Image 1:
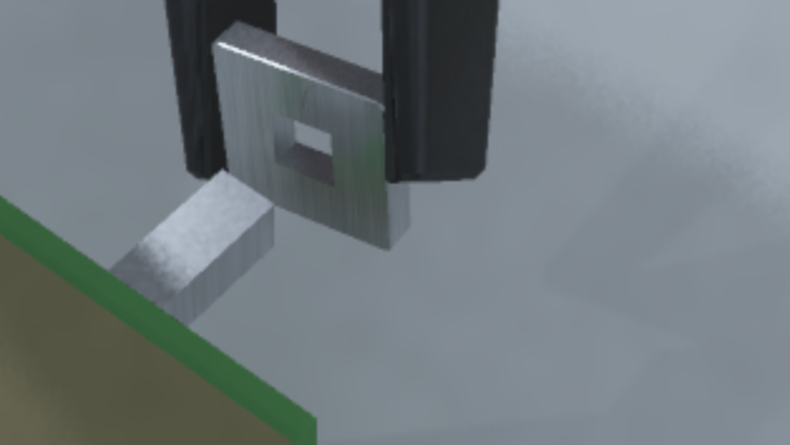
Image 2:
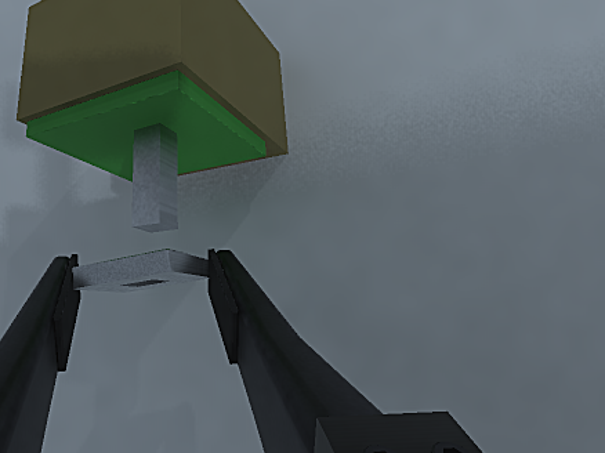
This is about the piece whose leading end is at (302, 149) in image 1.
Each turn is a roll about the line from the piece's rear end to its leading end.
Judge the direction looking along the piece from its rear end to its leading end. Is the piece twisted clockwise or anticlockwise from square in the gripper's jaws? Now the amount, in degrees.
27° anticlockwise

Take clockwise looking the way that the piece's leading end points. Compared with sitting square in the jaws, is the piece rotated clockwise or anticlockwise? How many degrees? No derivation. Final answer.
27° anticlockwise
